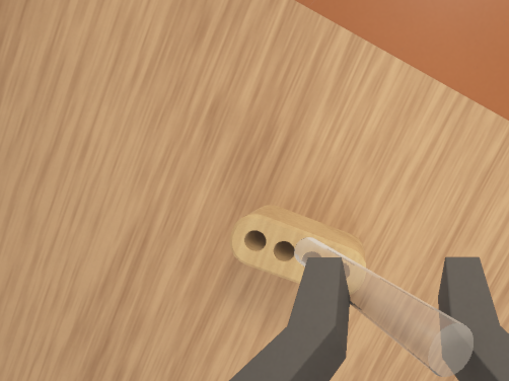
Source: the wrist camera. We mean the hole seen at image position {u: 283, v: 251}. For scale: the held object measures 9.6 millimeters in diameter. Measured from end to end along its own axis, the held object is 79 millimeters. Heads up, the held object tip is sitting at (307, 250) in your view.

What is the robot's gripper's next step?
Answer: Tilt the held object's back end 24° left, pivoting on its tip. Shift the held object 18 mm left and 14 mm toward the bottom of the picture. Then slide it straight in.

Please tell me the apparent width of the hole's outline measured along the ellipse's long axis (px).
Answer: 21 px

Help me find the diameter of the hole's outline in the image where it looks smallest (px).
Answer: 20 px

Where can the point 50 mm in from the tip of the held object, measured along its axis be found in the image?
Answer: (374, 296)

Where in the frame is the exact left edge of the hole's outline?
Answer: (273, 251)

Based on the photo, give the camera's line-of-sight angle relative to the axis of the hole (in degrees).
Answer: 17°

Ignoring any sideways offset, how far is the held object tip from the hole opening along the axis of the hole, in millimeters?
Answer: 57 mm

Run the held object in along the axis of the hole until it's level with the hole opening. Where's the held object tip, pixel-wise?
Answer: (321, 222)
